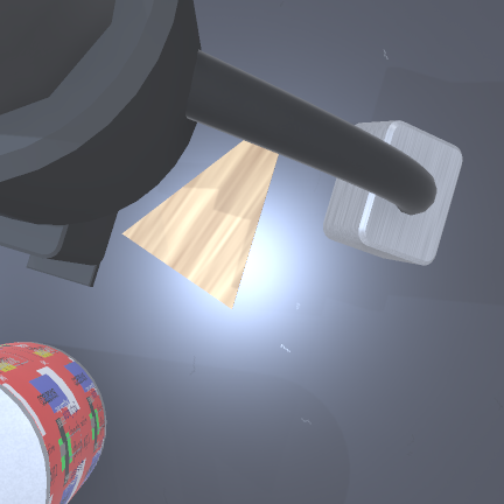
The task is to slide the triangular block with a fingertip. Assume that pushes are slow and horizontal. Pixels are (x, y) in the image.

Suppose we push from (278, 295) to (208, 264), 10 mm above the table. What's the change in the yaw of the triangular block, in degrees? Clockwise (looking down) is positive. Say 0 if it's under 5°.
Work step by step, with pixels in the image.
In the image, it goes mostly left.
The center of mass is at (217, 218).
The push's line passes below the center of mass.
Pushing left, below the center of mass, turns it clockwise.
Answer: 23
